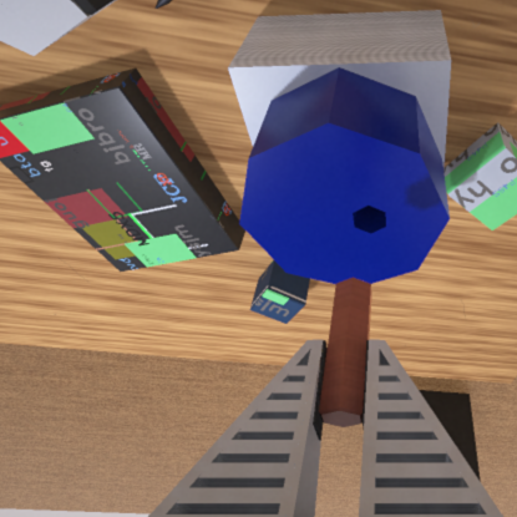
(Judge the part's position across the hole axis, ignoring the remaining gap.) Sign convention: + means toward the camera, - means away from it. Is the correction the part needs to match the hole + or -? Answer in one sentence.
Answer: The correction is +.
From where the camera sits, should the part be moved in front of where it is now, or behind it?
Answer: in front
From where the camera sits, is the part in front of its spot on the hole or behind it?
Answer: behind
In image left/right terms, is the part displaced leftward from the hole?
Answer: Yes
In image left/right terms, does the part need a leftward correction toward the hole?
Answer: No
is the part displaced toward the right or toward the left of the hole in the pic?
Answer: toward the left
